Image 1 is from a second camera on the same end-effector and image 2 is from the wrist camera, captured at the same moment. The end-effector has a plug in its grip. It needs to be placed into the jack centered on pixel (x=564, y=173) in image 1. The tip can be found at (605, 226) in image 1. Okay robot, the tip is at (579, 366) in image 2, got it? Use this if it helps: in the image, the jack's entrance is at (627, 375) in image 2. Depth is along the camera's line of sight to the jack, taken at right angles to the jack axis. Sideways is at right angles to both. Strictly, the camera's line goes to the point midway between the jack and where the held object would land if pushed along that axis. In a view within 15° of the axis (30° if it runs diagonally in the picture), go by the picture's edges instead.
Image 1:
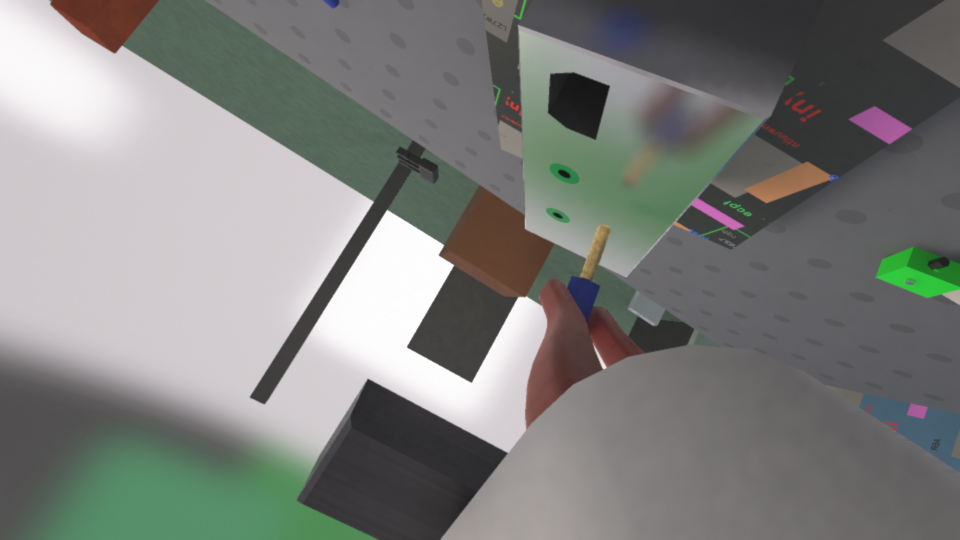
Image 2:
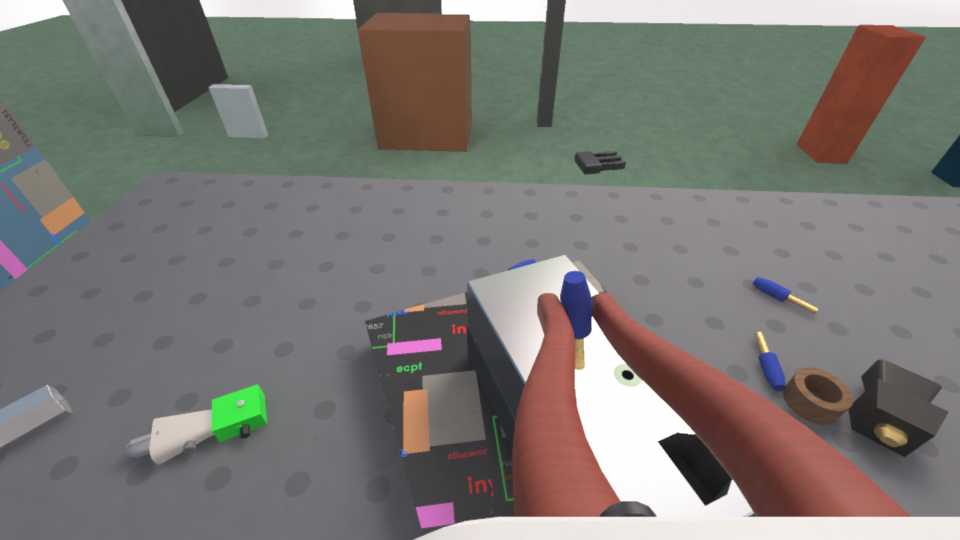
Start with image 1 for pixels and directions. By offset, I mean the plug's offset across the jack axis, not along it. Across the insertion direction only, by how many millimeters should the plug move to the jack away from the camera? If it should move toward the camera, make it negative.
-3 mm

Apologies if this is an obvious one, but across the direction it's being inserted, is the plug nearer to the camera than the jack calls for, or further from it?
further

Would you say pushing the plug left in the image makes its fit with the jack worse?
No

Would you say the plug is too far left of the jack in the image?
No

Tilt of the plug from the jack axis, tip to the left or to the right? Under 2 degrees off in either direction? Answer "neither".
left

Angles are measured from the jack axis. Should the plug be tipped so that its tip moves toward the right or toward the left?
Its tip should move toward the right.

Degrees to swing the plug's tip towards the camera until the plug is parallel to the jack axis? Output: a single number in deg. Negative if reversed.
-7.7

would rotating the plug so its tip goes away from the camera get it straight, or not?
yes
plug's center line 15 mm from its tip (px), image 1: (588, 271)
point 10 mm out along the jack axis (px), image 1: (549, 201)
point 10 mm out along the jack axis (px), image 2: (634, 357)
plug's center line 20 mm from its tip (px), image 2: (577, 324)
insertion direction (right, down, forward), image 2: [0.00, 0.75, 0.66]
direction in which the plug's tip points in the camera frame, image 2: [0.17, 0.79, 0.58]
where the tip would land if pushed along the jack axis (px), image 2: (575, 380)
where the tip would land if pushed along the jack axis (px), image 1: (616, 204)
